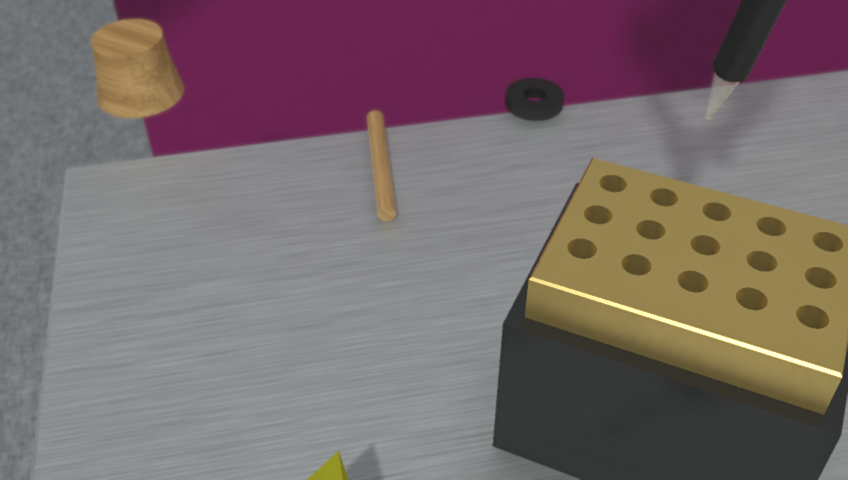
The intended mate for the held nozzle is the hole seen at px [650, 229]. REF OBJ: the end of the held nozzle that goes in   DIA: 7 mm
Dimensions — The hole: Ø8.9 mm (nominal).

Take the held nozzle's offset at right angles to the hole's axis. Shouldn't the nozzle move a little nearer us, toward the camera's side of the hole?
No
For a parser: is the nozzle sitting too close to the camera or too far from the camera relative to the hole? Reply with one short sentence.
It is too close to the camera.
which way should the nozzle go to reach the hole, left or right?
left
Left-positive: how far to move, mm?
8 mm
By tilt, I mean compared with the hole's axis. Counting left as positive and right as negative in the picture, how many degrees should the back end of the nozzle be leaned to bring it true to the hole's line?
9°
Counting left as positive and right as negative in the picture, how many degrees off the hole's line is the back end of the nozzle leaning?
-9°
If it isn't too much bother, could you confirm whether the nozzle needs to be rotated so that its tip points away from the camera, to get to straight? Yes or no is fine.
No
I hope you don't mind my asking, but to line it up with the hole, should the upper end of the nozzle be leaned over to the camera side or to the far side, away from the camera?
Far side
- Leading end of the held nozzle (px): (707, 117)
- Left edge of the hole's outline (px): (636, 226)
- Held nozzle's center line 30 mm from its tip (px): (751, 26)
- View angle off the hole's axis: 49°
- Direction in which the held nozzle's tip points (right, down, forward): [-0.13, 0.65, 0.75]
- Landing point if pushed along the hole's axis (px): (675, 244)
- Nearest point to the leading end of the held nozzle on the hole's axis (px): (679, 103)
